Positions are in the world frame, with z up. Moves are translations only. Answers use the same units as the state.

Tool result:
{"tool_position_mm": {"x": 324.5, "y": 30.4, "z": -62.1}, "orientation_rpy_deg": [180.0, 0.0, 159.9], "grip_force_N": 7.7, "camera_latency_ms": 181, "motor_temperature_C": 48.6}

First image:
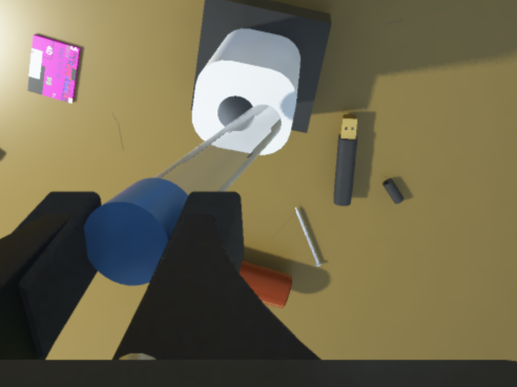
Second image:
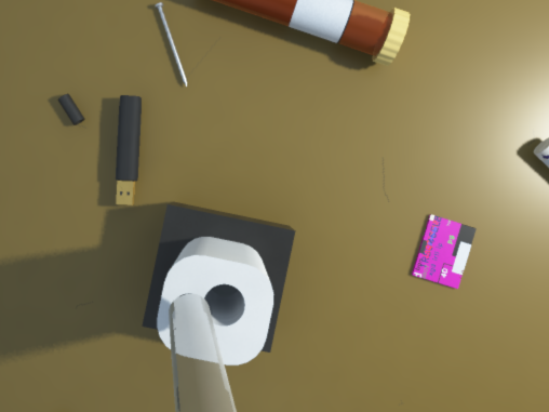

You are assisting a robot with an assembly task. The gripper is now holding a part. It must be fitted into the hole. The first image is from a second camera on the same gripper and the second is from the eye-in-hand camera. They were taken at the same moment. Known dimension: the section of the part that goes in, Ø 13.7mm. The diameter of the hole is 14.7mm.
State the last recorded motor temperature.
48.6 C
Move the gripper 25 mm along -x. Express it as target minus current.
{"x": -25.0, "y": 0.0, "z": 0.0}
